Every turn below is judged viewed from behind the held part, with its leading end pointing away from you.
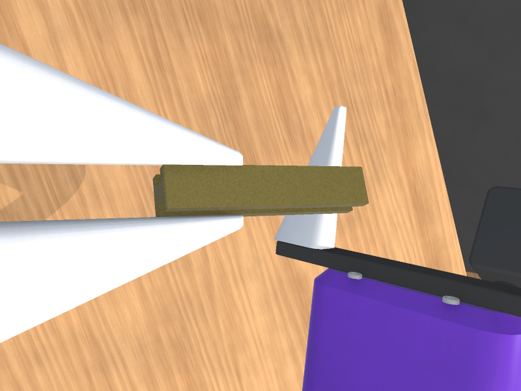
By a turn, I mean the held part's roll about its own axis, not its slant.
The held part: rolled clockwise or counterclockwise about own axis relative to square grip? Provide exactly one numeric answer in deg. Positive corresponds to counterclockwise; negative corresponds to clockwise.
16
